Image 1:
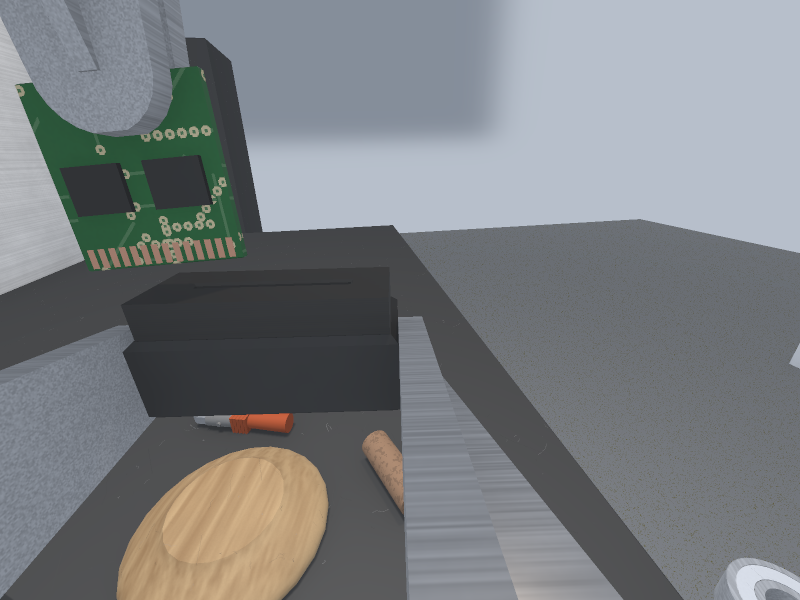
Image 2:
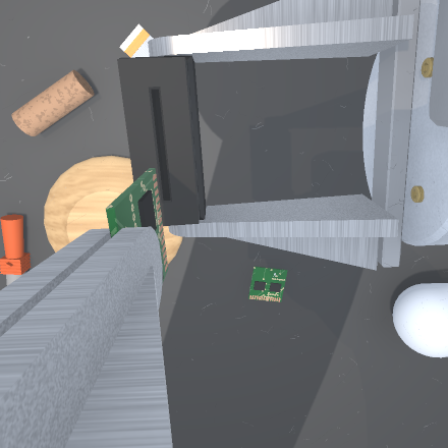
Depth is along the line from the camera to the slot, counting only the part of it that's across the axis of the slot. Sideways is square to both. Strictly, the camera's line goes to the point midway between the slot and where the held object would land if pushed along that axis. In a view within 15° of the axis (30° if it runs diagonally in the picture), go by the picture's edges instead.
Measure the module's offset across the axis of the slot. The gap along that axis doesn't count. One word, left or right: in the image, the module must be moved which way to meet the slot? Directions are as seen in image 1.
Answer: right
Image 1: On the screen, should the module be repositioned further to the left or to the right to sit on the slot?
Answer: It should be repositioned further to the right.
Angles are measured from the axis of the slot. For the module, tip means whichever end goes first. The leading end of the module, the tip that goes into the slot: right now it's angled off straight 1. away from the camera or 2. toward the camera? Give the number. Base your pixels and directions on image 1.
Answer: 2
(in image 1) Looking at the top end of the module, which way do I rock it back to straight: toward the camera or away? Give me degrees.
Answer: Toward the camera, 6°
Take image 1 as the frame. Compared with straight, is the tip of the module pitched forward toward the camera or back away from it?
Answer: The tip is pitched forward toward the camera.
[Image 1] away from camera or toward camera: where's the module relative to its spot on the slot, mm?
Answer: away from camera, 11.0 mm
